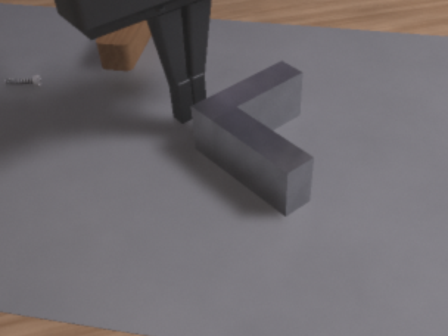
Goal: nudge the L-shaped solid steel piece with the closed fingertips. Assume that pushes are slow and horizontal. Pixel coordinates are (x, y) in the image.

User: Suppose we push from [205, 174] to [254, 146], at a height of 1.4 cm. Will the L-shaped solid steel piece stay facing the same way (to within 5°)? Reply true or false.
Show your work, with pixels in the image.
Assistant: In the image, it goes mostly right.
The center of mass is at [254, 132].
The push's line passes below the center of mass.
Pushing right, below the center of mass, turns it counterclockwise.
Answer: false
